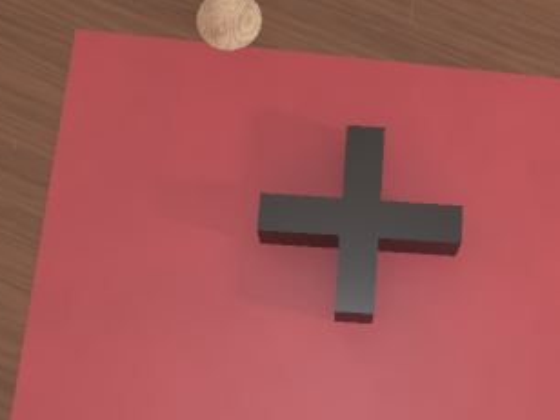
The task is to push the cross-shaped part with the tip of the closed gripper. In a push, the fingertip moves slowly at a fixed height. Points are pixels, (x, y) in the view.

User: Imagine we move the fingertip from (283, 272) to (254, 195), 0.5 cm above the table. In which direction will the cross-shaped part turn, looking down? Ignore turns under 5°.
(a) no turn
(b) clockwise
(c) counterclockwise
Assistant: b
